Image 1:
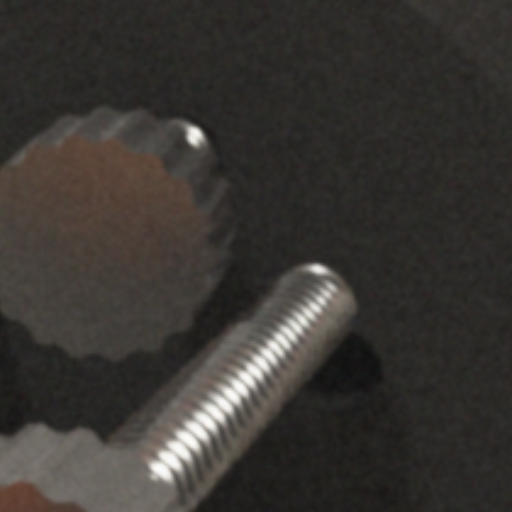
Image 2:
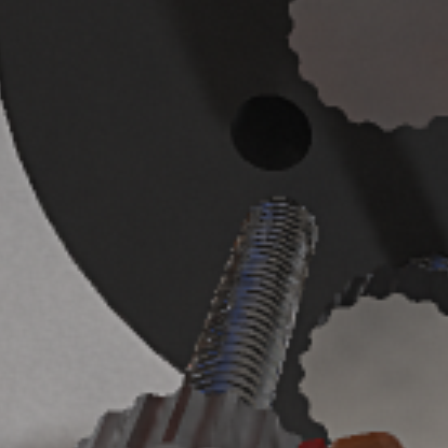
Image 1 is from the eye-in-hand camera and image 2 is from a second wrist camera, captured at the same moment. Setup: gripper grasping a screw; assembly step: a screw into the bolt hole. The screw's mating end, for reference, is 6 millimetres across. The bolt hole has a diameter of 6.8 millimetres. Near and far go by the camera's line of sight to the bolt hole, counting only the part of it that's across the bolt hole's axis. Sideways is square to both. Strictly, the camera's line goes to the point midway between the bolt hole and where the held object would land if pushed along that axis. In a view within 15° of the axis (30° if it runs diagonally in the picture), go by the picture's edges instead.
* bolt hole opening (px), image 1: (335, 372)
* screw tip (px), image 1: (315, 304)
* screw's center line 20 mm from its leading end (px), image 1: (206, 417)
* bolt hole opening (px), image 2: (271, 133)
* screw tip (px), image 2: (280, 228)
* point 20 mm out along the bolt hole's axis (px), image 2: (193, 218)
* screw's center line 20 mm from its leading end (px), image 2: (243, 344)
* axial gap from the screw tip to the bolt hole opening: 0.0043 m
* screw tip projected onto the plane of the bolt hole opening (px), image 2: (294, 210)
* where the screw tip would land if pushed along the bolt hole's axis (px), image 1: (326, 280)
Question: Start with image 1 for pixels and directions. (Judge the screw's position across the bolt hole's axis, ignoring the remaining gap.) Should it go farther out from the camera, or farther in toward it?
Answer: Farther out from the camera, 6.3 mm.
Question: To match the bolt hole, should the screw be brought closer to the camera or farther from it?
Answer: Farther
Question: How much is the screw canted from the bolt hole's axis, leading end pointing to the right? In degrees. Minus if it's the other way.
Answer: 8.0
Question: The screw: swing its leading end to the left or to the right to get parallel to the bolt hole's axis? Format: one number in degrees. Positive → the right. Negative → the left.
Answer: -8.0
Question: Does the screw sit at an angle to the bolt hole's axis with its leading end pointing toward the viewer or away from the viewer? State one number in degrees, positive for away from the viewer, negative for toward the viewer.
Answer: 0.7
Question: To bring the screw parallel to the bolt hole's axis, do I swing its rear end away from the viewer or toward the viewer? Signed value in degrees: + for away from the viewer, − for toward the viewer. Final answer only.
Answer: 0.7
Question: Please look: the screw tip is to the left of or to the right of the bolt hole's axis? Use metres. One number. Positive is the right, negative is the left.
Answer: -0.0032
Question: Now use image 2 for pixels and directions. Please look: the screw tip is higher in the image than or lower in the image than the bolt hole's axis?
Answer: lower
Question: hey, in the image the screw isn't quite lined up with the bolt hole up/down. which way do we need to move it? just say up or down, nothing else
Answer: up
